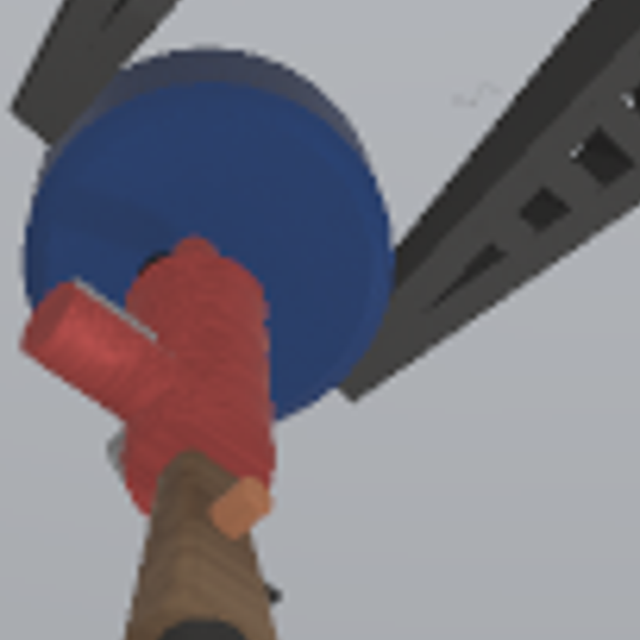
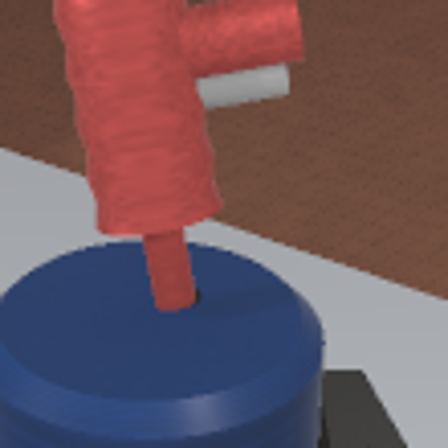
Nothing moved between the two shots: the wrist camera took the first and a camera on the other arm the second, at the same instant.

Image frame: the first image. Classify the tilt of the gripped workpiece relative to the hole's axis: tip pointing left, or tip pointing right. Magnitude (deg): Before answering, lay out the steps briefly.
Tip at [194, 254]
30 mm back along its center line: [198, 477]
If it were straight, that would be at [200, 384]
The difference has a component of 2.7 px left
At about 13.61 px/mm, that's 2.7 / 13.61 = 0.2 mm
Its back end leans asin(0.2 / 30) = 0° that way
So: 0°

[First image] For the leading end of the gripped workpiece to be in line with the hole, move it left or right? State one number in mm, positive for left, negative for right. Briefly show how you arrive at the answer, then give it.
Tip at [194, 254], hole at [163, 276]
Gap along the axis ≈ 1.4 mm
Pushed straight in, it lands at [193, 249]
Its miss has a component of 31.2 px right
Scale that way ≈ 11.4 px/mm
Offset = 31.2 / 11.4 = 2.7 mm
So: 2.7

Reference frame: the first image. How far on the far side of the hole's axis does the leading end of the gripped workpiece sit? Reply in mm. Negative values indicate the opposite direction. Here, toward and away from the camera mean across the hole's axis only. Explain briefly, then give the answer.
The first image: tip at [194, 254], hole at [163, 276]
The second image: tip at [176, 302], hole at [179, 295]
Let g be the gap along the axis, d the offset away from the first image's camera, and s the offset to the right in the first image
s ≈ 2.7 mm
In the first image it looks -1.9 mm out along the axis: 0.32 g + 0.95 d - 0.02 s = -1.9
In the second image it looks -0.6 mm out along the axis: 0.86 g + 0.36 d - 0.36 s = -0.6
Solving: g = 1.5 mm, d = -2.4 mm
So: -2.4

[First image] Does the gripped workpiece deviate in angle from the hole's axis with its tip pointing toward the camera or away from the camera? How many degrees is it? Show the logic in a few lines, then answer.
If it were straight, the gripped workpiece would be seen about 18° from end-on
It's seen about 34° from end-on
Its back end leans 34 - 18 = 16° away from the camera, so its tip points toward the camera
So: toward, 16°

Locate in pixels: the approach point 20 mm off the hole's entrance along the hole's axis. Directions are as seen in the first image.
[163, 358]

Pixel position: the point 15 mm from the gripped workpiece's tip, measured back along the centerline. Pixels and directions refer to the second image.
[146, 146]

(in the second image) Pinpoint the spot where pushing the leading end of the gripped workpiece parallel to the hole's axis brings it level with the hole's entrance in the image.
[176, 315]
